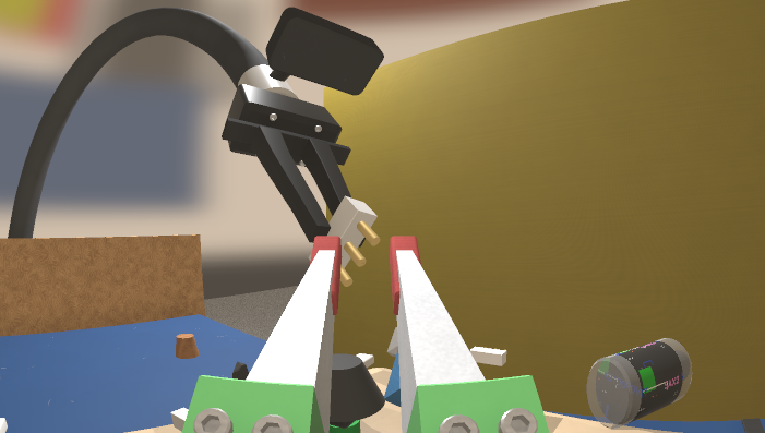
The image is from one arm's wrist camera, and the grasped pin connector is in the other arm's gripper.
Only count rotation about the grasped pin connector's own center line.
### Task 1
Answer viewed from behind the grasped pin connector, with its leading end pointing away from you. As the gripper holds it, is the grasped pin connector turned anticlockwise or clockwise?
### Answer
Anticlockwise

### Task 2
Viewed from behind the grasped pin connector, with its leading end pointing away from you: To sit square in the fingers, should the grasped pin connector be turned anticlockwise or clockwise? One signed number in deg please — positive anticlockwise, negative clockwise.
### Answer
-9.1

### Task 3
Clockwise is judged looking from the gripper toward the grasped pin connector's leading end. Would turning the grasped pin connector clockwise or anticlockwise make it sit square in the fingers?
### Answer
Clockwise
